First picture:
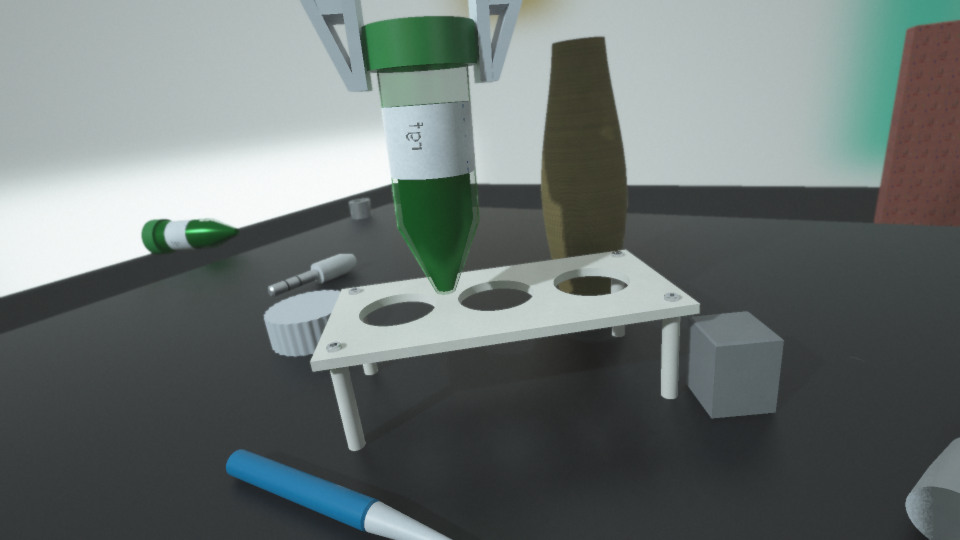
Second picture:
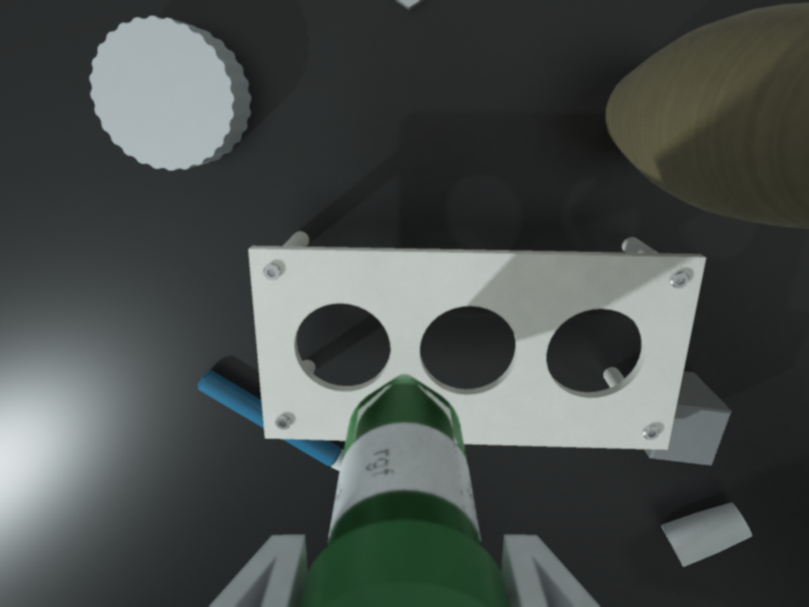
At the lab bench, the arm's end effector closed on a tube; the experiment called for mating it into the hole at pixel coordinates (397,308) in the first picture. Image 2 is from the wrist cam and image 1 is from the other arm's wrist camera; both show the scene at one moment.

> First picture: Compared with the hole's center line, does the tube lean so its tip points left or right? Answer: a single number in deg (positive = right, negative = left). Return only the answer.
-2

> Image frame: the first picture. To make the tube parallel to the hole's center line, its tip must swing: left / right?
right

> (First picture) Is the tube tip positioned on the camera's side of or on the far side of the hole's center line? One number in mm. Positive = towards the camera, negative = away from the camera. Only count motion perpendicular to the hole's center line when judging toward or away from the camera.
7.5

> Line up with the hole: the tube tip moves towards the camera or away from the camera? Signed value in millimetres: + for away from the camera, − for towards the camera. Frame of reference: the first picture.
7.5

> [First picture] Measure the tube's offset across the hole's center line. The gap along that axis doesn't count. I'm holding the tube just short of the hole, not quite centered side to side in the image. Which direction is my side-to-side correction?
Leftward.

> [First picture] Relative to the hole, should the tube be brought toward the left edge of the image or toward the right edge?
It should be brought toward the left edge.

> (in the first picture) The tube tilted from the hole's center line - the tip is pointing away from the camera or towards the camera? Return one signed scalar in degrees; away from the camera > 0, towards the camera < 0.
0

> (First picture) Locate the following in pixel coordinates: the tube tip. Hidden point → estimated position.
(445, 290)

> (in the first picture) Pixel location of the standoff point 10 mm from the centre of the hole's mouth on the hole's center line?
(392, 280)

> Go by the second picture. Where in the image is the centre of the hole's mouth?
(342, 348)

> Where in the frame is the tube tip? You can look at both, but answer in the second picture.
(404, 384)

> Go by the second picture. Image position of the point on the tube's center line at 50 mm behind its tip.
(404, 530)

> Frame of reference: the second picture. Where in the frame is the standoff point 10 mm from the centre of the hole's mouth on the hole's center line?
(336, 366)

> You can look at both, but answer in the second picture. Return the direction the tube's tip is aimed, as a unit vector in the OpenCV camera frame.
[0.00, -0.35, 0.94]

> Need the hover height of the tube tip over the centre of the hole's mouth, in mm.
6.3 mm

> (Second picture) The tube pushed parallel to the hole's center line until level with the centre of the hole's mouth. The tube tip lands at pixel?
(405, 372)

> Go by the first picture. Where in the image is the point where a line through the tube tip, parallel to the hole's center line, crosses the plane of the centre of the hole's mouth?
(448, 309)
